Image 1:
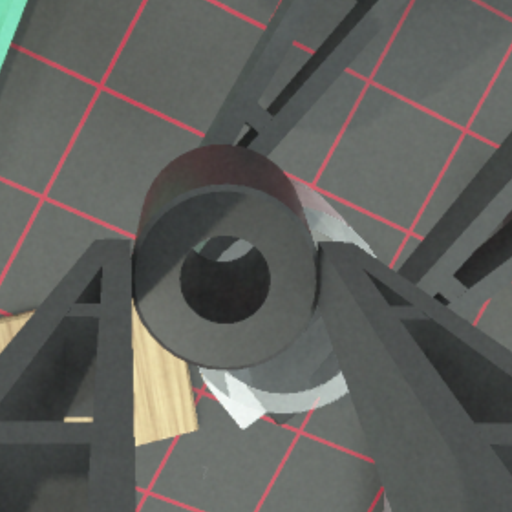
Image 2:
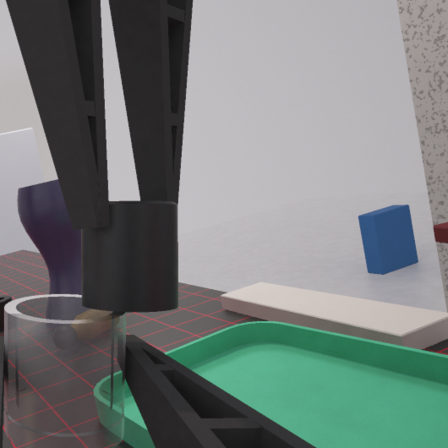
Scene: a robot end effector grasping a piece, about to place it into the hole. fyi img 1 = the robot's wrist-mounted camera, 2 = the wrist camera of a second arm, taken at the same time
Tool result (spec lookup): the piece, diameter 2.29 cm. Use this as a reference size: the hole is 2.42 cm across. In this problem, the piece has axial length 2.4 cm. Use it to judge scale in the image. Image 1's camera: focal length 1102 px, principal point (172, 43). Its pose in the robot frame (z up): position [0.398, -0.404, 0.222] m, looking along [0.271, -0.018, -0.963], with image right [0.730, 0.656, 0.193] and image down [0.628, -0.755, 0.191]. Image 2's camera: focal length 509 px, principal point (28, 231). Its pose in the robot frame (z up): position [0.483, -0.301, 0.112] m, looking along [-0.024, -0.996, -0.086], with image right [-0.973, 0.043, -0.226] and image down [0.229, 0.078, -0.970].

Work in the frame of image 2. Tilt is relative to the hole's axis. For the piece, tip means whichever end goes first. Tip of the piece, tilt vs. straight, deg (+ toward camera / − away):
5°
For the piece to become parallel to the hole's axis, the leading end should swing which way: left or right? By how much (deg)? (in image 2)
left, 1°
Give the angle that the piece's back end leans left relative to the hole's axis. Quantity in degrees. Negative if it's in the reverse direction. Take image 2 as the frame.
1
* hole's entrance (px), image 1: (285, 309)
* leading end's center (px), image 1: (221, 224)
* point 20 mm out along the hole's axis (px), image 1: (307, 354)
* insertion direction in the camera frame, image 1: [-0.03, -0.03, 1.00]
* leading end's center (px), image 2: (129, 304)
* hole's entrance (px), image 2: (64, 307)
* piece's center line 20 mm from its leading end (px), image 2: (128, 222)
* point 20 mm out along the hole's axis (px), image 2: (65, 226)
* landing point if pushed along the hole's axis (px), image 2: (129, 310)
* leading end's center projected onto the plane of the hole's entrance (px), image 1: (221, 222)
